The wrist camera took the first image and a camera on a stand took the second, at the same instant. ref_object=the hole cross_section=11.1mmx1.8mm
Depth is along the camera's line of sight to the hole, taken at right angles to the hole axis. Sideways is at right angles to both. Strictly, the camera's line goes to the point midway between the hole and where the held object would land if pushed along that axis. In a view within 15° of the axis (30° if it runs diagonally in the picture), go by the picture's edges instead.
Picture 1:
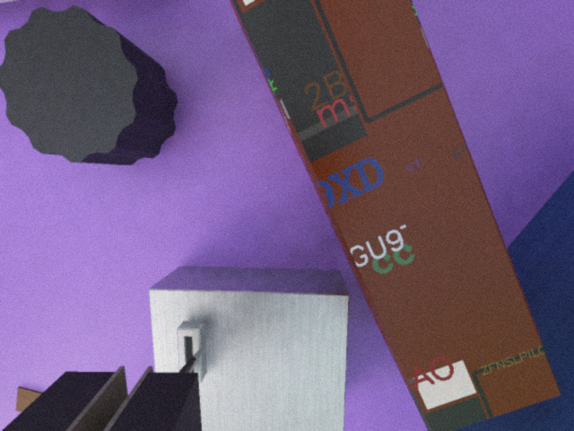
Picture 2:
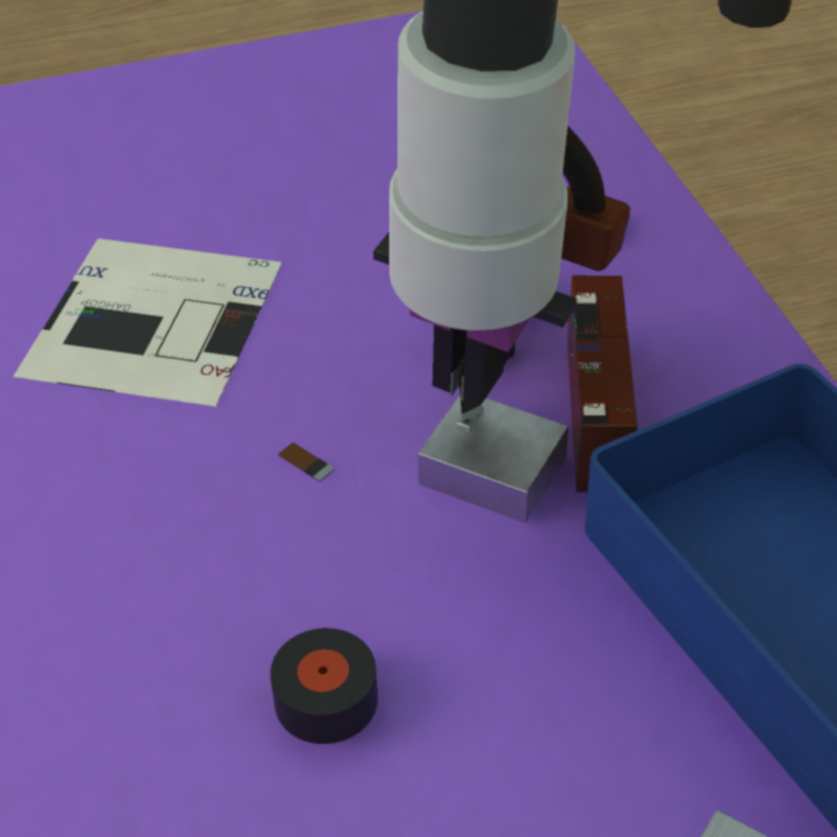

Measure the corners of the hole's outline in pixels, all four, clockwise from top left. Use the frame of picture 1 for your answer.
(184, 336), (191, 337), (193, 375), (186, 375)
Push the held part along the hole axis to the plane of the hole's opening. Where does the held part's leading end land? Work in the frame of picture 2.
(471, 417)
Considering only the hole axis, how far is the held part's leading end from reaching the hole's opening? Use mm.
0.9 mm
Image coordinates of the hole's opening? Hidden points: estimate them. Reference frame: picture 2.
(470, 414)
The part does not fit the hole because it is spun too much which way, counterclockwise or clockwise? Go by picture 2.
clockwise
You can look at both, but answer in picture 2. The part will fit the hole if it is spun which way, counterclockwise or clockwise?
counterclockwise
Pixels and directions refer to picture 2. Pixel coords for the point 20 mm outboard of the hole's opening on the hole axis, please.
(470, 382)
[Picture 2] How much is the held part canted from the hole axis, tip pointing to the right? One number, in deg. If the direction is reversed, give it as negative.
4
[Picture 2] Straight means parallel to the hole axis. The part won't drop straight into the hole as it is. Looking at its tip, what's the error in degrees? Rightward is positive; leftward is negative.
+4°
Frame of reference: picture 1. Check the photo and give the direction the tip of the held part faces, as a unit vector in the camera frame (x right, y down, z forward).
[0.18, -0.09, 0.98]
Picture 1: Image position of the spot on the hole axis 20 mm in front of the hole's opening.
(149, 418)
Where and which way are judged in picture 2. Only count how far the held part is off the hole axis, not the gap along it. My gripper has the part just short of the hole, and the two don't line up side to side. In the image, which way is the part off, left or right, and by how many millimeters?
Right, 0.6 mm
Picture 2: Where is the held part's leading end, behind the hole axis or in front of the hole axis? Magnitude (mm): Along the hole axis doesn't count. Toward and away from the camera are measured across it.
2.1 mm in front
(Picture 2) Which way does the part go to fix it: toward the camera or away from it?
Away from the camera, 2.1 mm.
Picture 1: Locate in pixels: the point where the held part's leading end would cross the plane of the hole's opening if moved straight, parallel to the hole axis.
(194, 362)
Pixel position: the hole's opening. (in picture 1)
(189, 356)
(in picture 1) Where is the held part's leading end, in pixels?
(193, 364)
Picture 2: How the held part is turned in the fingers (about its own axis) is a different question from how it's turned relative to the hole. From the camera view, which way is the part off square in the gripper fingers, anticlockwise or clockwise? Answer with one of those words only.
clockwise
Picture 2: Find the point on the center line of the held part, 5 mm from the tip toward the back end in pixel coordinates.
(471, 407)
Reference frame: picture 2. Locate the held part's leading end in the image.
(471, 416)
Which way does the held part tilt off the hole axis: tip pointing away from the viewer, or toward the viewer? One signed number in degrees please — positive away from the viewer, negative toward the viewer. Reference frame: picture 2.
-7
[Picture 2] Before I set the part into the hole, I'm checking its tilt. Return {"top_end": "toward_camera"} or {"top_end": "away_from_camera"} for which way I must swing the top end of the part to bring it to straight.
{"top_end": "toward_camera"}
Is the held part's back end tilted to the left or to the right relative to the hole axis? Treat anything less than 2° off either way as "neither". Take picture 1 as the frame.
Left
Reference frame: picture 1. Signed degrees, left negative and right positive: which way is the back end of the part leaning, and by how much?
-8°
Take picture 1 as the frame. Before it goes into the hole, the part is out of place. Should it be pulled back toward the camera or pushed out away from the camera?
Pulled back
